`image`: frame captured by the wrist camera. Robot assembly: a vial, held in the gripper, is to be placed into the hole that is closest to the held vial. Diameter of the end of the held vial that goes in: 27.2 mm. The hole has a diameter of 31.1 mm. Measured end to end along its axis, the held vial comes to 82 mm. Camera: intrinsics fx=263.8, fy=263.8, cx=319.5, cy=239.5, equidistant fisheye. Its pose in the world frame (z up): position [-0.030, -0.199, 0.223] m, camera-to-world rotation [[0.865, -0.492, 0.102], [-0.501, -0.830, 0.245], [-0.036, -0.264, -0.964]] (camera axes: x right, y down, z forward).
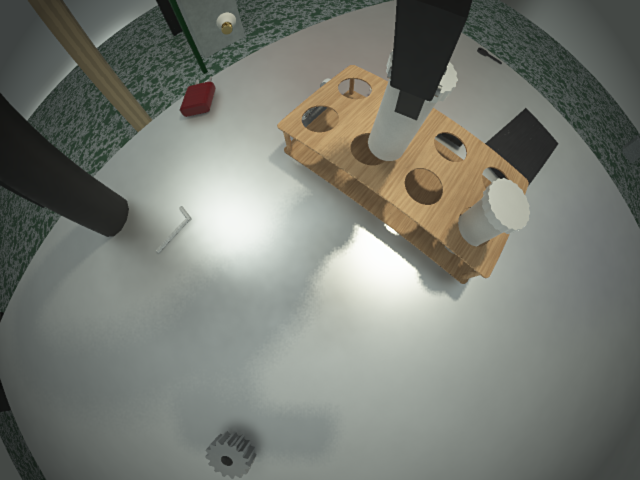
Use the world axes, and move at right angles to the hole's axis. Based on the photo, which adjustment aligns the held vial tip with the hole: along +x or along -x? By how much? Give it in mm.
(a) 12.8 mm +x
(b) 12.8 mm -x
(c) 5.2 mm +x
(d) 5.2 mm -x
d
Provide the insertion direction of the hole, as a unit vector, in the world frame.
[0.00, 0.00, -1.00]
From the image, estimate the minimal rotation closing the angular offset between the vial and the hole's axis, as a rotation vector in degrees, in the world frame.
[-7, 1, 0]
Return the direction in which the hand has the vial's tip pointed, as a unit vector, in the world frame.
[0.02, 0.13, -0.99]
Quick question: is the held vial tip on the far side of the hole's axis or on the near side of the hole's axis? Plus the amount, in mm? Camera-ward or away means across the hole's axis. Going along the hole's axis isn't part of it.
Near side, 2.7 mm
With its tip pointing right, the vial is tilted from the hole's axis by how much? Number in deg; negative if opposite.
-4
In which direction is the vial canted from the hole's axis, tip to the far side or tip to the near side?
Far side
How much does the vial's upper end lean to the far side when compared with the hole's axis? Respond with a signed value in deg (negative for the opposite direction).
-6
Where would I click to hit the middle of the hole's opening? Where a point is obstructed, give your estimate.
[370, 148]
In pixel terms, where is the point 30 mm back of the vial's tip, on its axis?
[397, 122]
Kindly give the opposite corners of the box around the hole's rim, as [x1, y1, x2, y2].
[350, 133, 389, 165]
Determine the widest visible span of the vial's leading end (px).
34 px
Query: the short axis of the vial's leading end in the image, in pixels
28 px
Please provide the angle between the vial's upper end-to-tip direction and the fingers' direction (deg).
8°
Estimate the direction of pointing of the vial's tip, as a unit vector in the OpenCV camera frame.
[-0.01, 0.14, 0.99]
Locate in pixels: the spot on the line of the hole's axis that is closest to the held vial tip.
[372, 138]
